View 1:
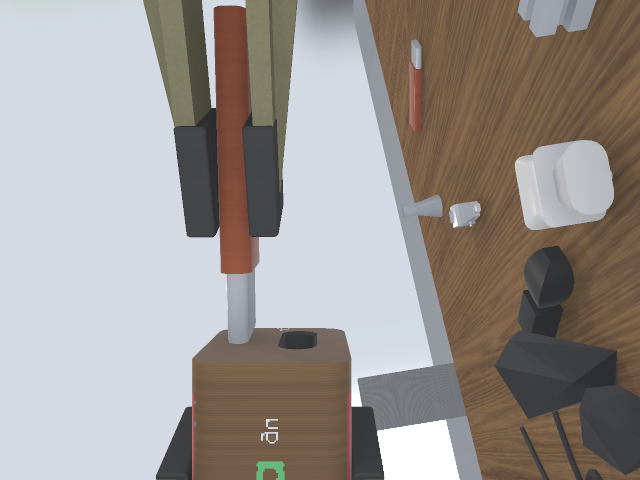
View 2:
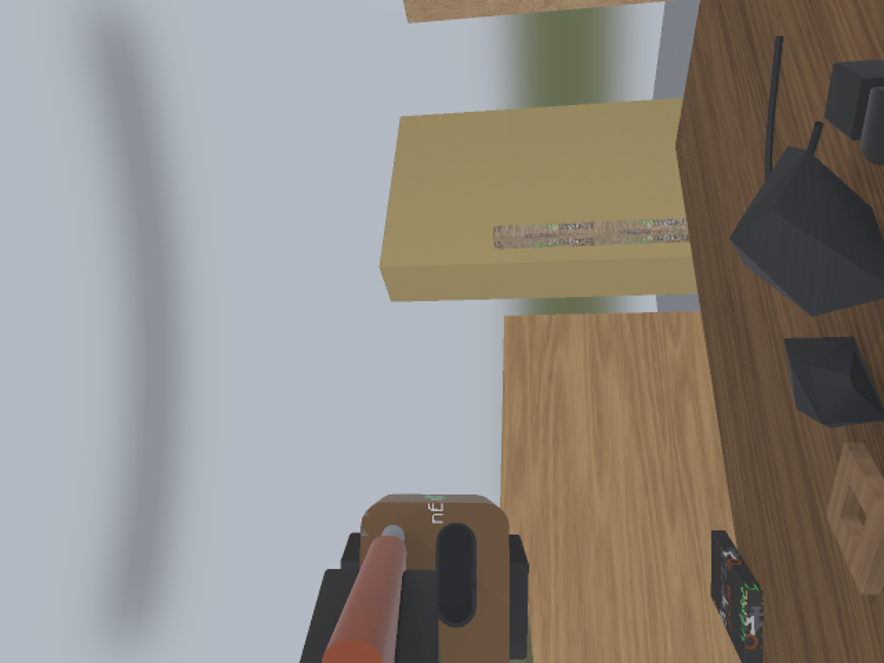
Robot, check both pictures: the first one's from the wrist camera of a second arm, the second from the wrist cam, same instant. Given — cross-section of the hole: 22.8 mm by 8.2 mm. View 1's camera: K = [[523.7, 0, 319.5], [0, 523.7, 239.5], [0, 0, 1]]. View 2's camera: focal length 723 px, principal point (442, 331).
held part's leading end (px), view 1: (242, 333)
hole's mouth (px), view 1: (298, 339)
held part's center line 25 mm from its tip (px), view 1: (240, 242)
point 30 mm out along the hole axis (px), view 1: (298, 228)
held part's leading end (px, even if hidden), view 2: (392, 565)
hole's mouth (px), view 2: (456, 574)
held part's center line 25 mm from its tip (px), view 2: (385, 596)
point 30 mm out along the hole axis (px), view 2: (460, 597)
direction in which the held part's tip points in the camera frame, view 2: [0.00, 0.07, 1.00]
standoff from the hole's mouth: 1.3 mm
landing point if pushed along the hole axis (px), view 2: (393, 565)
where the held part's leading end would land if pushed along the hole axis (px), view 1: (242, 337)

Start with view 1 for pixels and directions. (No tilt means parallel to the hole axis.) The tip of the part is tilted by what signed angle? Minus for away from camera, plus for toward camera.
-5.9°

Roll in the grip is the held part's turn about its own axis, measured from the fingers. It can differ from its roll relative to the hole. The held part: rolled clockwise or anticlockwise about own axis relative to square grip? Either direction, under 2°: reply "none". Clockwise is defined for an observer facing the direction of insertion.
none

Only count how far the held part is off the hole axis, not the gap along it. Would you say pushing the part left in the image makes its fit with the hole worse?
Yes

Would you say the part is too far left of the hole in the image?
Yes

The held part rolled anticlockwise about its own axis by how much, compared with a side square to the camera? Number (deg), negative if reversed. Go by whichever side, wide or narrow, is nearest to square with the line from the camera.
-8.7

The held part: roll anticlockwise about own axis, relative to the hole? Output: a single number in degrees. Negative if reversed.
0.0

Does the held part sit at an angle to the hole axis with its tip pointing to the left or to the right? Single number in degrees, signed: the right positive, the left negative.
0.9

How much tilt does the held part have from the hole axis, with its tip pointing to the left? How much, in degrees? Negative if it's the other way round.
-0.9

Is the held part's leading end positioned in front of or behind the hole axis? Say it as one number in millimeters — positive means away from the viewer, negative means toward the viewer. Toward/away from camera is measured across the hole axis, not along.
3.5

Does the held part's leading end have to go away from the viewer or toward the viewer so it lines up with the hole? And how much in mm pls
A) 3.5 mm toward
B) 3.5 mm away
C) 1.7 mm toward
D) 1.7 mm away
A
